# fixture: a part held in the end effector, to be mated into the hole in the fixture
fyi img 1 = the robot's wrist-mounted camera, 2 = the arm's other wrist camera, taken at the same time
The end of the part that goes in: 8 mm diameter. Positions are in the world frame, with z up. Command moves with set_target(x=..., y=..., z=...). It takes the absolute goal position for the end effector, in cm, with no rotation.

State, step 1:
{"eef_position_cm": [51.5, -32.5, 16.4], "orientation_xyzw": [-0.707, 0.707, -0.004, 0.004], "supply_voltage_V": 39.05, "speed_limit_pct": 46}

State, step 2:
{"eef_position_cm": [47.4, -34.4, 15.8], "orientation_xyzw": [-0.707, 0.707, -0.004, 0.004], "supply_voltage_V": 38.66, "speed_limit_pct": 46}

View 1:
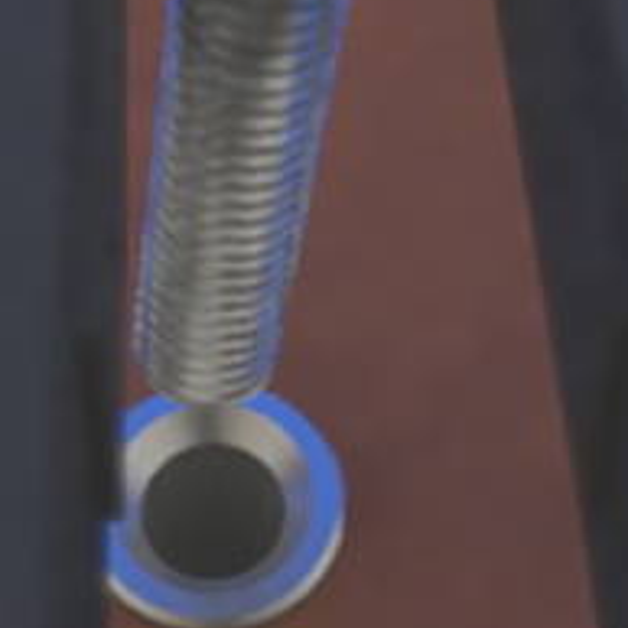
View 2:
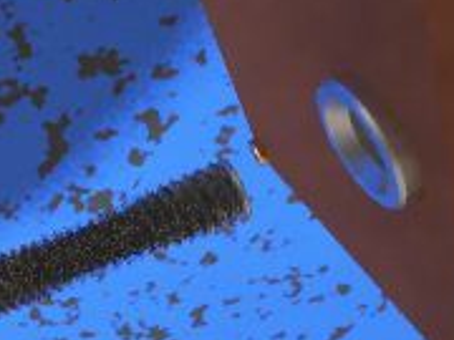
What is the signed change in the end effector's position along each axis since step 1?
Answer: [-4.1, -1.9, -0.6]
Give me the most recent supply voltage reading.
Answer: 38.66 V
